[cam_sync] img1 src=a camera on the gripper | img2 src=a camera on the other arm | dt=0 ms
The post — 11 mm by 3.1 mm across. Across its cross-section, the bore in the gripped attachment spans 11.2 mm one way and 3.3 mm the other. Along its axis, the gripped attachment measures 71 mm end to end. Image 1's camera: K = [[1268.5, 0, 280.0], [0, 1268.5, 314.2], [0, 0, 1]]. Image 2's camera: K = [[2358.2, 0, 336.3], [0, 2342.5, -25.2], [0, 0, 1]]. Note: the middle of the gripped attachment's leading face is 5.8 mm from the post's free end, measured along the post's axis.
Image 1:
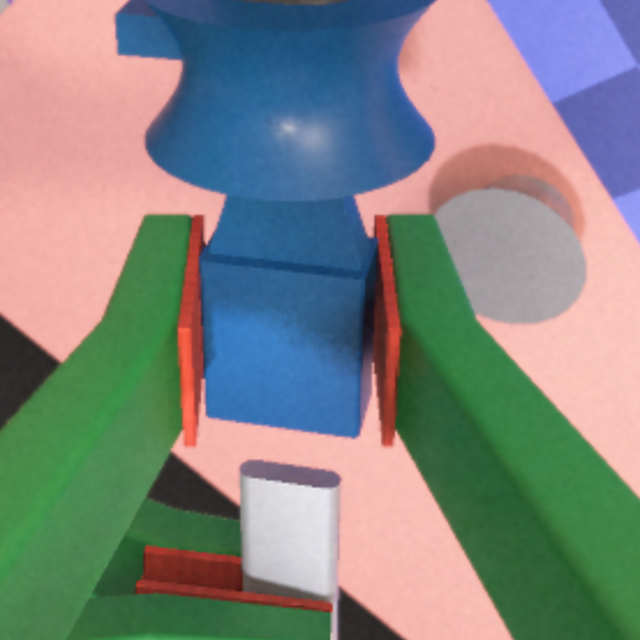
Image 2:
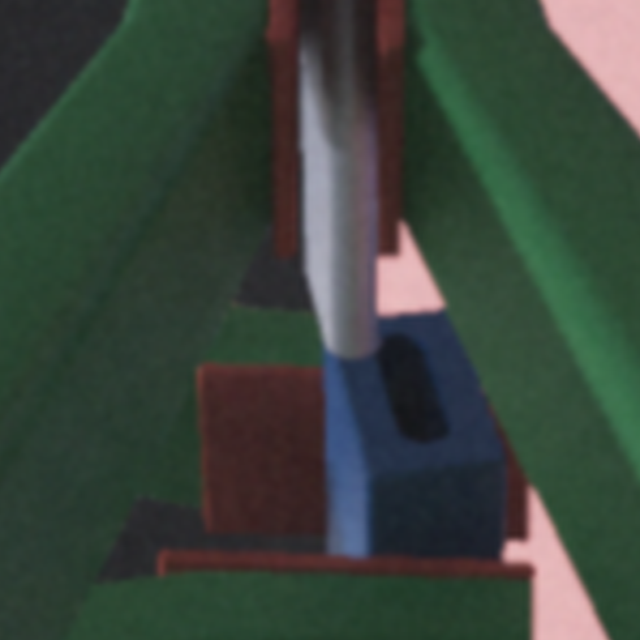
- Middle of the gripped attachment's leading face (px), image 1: (289, 406)
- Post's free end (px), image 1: (290, 473)
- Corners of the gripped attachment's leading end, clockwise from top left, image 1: (225, 373), (372, 393), (358, 441), (204, 419)
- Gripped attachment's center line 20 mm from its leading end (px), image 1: (289, 241)
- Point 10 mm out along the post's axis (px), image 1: (290, 397)
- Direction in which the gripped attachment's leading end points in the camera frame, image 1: [0.00, 0.84, 0.54]
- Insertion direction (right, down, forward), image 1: [0.00, 0.84, 0.54]
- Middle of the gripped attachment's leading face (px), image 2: (411, 386)
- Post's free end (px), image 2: (342, 304)
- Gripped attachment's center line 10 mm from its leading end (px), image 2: (411, 517)
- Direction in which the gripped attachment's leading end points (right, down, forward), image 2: [-0.01, -0.90, -0.44]
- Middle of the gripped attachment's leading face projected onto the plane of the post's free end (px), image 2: (411, 307)
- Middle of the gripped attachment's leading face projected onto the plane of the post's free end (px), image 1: (289, 449)

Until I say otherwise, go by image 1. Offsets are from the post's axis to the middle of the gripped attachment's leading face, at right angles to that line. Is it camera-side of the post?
No.

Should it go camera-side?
Yes.

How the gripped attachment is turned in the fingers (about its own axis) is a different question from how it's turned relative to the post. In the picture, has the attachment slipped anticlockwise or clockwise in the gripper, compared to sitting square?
clockwise

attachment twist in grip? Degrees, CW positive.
+13°

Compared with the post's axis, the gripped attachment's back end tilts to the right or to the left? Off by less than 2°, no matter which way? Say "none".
none

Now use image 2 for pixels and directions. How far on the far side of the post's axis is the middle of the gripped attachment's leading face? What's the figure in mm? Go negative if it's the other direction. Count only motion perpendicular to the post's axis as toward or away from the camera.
0

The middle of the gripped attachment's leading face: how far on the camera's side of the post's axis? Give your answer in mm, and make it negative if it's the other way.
0
